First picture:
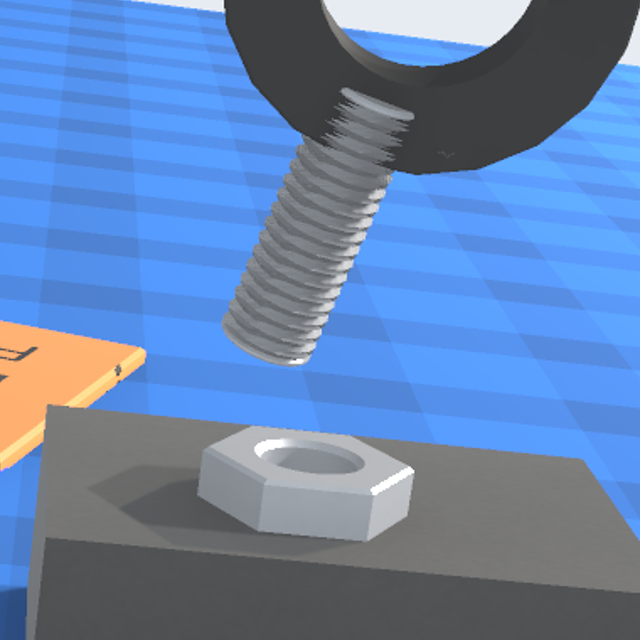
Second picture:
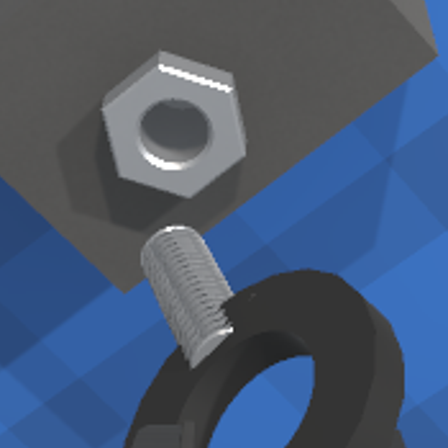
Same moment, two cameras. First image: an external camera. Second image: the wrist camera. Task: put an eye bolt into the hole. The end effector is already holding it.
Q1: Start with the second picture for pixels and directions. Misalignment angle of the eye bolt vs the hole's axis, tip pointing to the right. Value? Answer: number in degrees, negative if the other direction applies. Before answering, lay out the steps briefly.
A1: Tip at [172, 254]
30 mm back along its center line: [247, 402]
If it were straight, that would be at [154, 413]
The difference has a component of 92.0 px to the right
At about 10.21 px/mm, that's 92.0 / 10.21 = 9.0 mm
Its back end leans asin(9.0 / 30) = 17° that way, so its tip points to the left
Answer: -17

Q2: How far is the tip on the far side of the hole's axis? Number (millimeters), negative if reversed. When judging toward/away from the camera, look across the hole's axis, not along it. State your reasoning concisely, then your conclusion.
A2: The second picture: tip at [172, 254], hole at [174, 134]
The first picture: tip at [264, 342], hole at [309, 456]
Let g be the gap along the axis, d the offset away from the second picture's camera, and s the offset to the right in the second picture
s ≈ 1.6 mm
In the second picture it looks 13.7 mm out along the axis: 0.45 g + 0.89 d - 0.01 s = 13.7
In the first picture it looks 8.6 mm out along the axis: 0.96 g - 0.22 d - 0.19 s = 8.6
Solving: g = 11.5 mm, d = 9.6 mm
Answer: +9.6

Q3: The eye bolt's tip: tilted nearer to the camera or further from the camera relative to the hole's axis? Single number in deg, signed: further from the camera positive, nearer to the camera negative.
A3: +3
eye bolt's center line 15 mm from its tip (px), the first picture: [337, 179]
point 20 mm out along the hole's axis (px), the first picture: [342, 227]
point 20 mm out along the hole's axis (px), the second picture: [162, 216]
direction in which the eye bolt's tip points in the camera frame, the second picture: [-0.32, -0.38, 0.87]
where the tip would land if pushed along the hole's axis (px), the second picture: [178, 205]
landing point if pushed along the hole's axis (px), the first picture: [246, 477]

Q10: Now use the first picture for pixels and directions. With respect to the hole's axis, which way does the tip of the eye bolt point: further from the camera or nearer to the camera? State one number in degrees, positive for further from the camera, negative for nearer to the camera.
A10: +9
